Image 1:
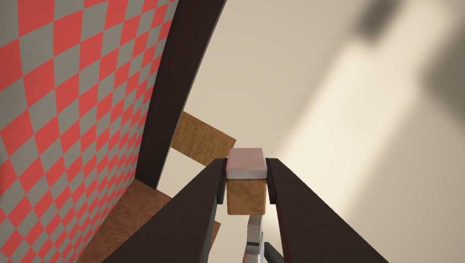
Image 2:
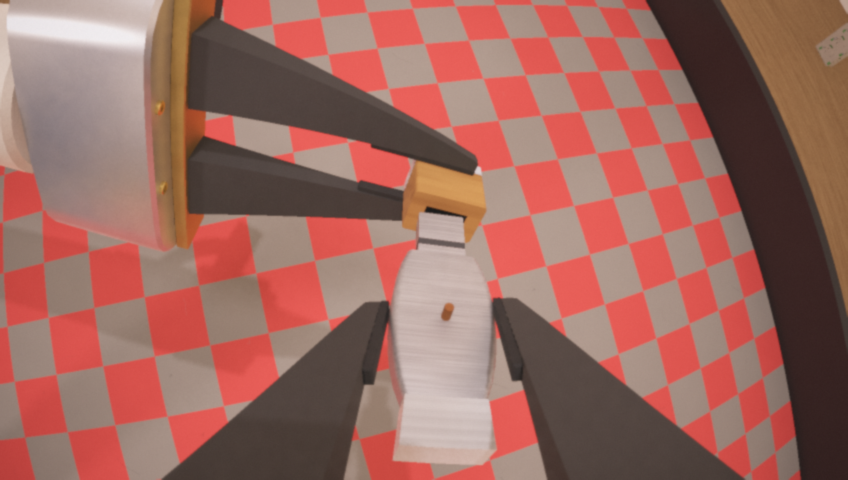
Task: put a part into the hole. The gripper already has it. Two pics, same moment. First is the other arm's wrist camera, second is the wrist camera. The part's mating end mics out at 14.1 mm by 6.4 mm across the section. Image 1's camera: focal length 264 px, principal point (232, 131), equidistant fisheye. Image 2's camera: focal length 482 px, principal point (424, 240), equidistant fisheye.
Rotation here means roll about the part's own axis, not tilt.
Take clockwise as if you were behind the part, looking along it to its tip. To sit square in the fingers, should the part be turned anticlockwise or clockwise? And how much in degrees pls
12° anticlockwise
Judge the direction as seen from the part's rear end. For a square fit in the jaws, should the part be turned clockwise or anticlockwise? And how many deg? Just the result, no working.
12° anticlockwise
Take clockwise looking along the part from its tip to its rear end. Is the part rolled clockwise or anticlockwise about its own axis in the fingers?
Anticlockwise
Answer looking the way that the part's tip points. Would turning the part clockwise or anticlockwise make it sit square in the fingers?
Anticlockwise
